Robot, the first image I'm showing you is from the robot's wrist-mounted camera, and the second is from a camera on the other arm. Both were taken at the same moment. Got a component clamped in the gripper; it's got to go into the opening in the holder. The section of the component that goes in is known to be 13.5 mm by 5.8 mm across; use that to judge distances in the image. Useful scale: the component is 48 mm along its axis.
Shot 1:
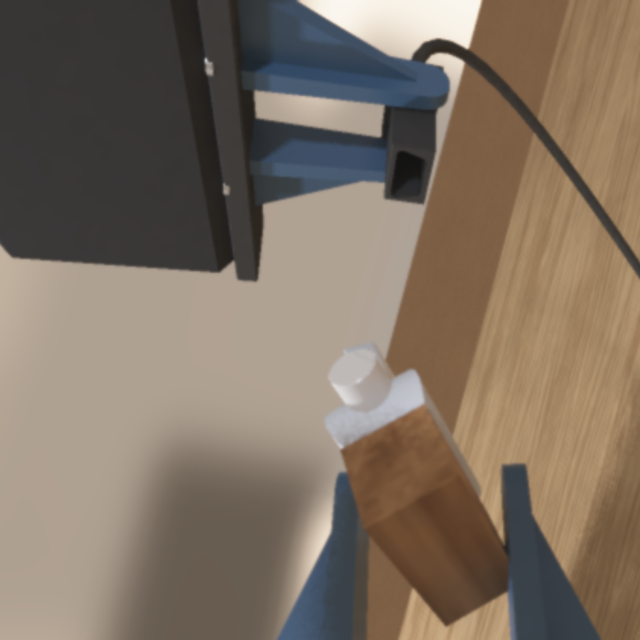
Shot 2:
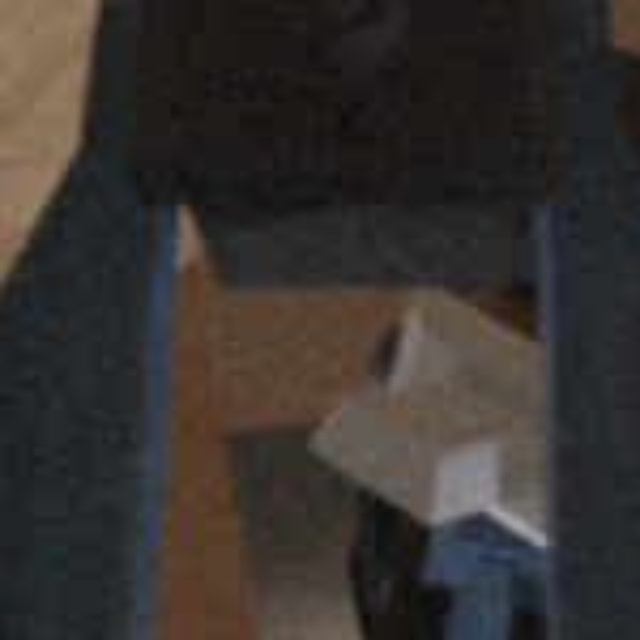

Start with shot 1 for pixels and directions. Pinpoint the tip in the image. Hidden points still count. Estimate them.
x=371, y=366
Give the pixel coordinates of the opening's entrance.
x=408, y=176
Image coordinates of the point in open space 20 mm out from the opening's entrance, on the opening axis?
x=406, y=242
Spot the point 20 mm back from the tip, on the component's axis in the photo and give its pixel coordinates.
x=398, y=430
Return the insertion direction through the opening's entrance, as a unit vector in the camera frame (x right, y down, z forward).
[-0.03, -0.87, 0.50]
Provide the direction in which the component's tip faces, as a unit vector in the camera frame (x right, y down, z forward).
[-0.36, -0.55, 0.75]
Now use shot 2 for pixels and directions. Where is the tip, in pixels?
x=379, y=454
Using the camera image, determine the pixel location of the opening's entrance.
x=367, y=208
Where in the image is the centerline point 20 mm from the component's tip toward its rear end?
x=481, y=433
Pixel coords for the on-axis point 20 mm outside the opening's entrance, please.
x=376, y=288
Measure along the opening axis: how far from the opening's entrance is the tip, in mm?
51 mm
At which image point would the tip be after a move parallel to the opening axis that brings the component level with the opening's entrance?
x=354, y=306
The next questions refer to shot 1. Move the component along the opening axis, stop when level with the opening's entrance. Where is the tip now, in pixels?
x=383, y=174
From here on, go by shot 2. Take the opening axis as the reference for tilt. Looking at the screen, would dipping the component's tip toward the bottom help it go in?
No
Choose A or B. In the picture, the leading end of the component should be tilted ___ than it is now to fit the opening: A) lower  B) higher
B
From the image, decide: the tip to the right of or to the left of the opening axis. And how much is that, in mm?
1 mm left
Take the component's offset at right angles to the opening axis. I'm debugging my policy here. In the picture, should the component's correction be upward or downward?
Upward
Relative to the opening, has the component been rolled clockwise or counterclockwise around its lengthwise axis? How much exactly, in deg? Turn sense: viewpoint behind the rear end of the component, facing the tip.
28.6° counterclockwise
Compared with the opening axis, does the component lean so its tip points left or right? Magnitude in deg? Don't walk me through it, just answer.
26.8° left
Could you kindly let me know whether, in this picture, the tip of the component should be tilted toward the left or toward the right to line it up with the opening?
The tip should be tilted toward the right.
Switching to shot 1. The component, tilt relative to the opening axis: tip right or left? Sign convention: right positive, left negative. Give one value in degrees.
-15.7
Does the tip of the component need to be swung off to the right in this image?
Yes.
